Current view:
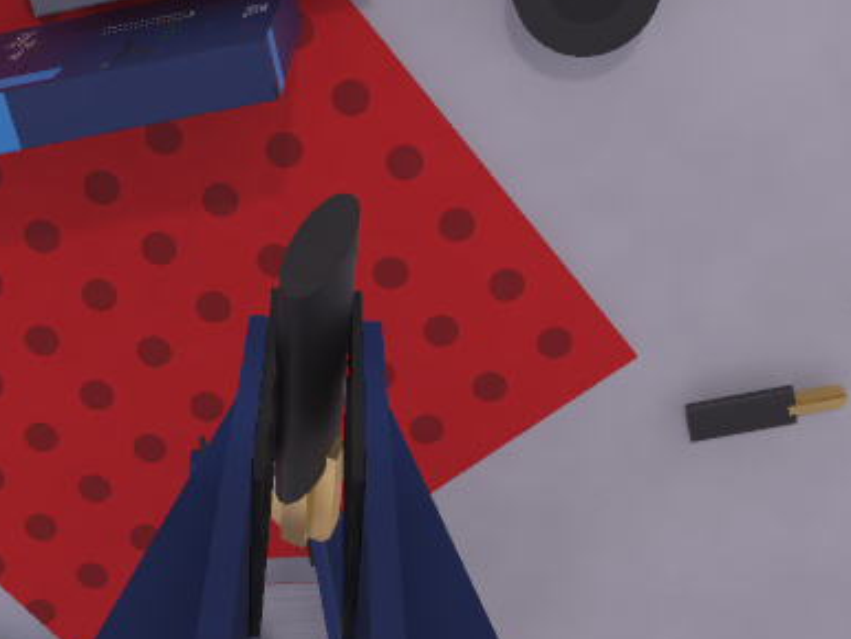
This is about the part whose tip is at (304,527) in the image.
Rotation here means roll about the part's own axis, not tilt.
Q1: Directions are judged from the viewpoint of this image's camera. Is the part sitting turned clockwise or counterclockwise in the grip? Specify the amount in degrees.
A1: 21° clockwise

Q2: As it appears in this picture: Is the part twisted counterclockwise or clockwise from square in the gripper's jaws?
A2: clockwise
